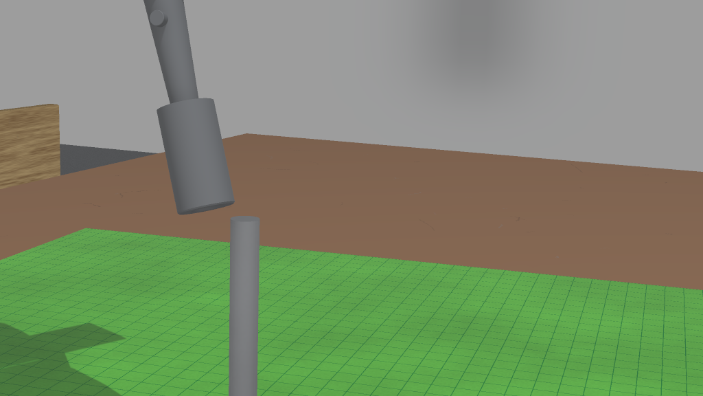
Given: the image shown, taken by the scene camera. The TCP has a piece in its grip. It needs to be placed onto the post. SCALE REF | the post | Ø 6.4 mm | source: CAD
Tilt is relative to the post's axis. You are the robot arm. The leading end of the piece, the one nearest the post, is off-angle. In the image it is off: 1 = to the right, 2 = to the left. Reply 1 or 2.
1
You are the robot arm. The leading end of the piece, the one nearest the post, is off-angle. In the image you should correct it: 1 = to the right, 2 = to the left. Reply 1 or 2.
2
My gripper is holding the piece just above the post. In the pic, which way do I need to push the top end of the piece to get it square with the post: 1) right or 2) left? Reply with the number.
1
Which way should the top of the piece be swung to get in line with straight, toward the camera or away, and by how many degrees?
Toward the camera, 15.9°
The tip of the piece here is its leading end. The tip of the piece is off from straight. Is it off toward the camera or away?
toward
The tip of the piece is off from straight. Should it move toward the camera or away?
away
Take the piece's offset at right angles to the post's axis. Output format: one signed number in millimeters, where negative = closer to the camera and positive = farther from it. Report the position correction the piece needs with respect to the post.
7.3
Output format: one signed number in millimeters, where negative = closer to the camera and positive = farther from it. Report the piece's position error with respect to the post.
-7.3
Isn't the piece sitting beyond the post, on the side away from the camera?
No
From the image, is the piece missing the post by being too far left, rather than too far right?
Yes
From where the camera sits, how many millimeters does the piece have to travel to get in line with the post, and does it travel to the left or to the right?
8.2 mm, to the right
